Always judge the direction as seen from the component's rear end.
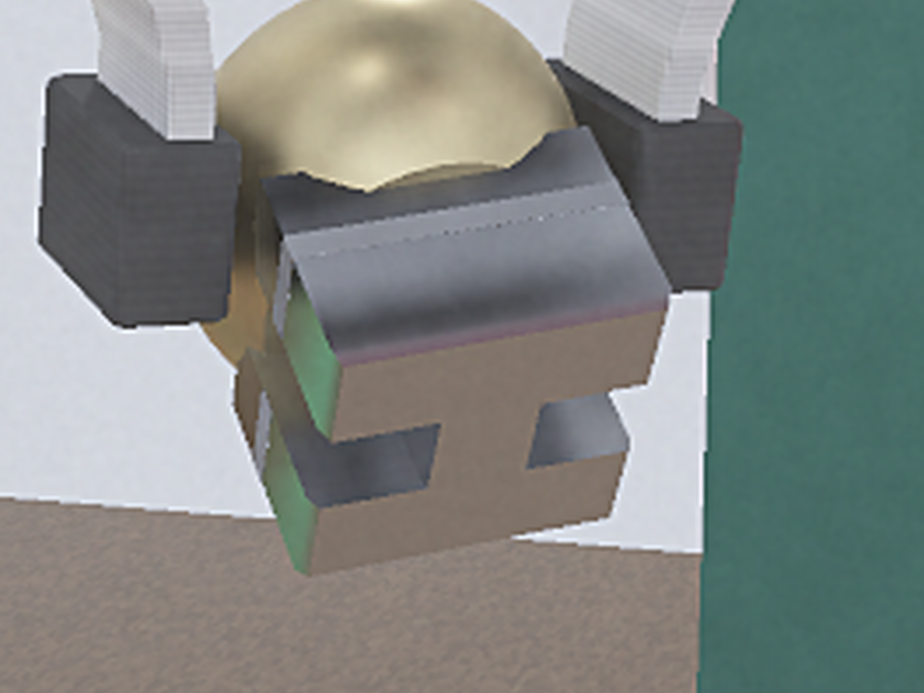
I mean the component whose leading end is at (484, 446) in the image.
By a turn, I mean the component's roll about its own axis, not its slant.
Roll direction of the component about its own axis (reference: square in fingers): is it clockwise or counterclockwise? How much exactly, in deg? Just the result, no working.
9° clockwise
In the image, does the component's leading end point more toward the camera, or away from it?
Toward
